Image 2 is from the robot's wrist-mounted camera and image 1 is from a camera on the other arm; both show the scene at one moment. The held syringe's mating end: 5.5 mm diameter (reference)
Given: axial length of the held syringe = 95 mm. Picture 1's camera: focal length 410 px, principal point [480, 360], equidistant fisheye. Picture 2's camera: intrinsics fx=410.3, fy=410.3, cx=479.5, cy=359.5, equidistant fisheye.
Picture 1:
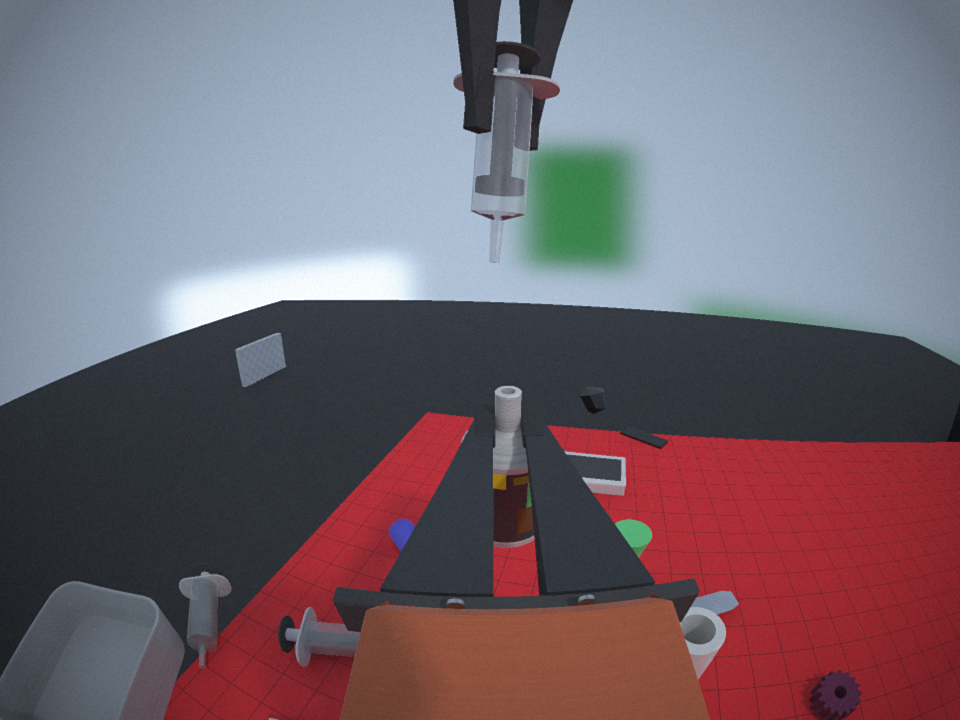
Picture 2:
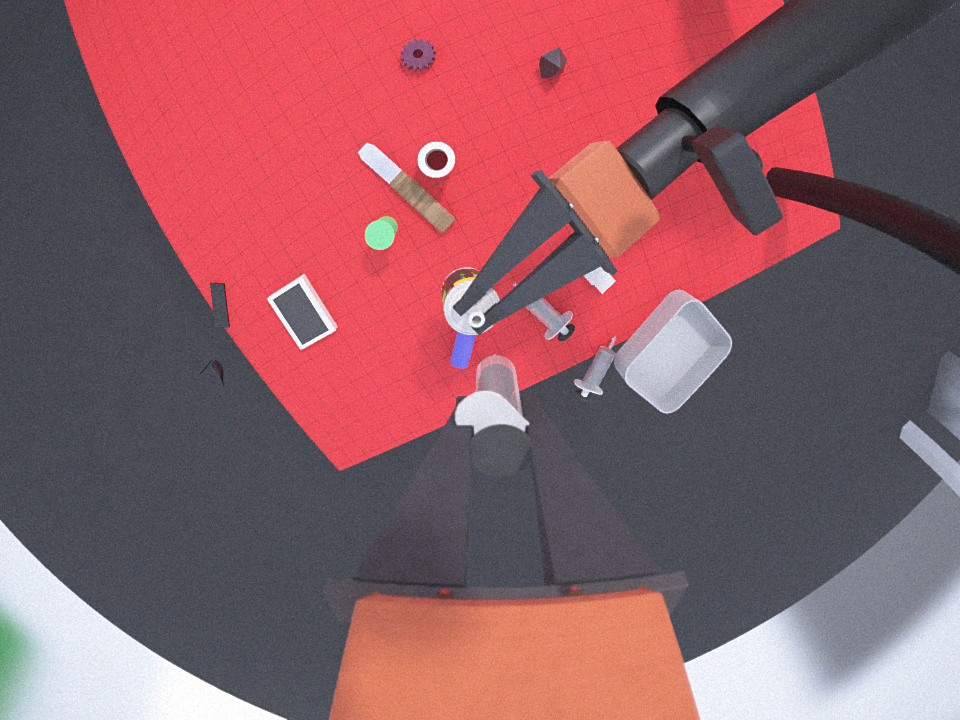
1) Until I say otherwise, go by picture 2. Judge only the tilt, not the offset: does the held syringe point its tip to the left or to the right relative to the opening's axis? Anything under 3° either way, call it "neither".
right
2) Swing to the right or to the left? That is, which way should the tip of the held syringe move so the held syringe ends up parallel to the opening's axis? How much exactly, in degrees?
7° left
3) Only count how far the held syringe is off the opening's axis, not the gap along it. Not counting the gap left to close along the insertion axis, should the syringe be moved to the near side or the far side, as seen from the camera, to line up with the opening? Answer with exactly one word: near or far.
near
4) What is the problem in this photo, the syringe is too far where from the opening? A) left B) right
B
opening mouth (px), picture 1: [508, 391]
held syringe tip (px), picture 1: [494, 262]
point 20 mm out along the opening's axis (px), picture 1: [508, 351]
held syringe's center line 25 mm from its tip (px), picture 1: [498, 204]
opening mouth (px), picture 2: [476, 319]
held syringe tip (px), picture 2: [495, 357]
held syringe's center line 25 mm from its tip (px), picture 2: [496, 376]
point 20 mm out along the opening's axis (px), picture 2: [480, 329]
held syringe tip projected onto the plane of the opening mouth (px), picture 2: [482, 325]
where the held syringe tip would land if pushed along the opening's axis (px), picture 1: [495, 391]
